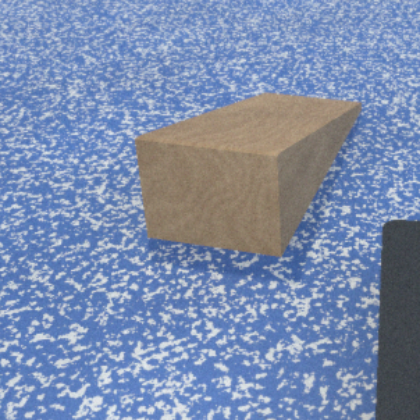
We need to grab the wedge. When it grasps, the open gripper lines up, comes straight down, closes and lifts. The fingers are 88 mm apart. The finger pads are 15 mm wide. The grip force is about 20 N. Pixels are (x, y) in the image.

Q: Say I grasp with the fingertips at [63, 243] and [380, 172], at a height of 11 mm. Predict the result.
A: It slips out as the fingers close.
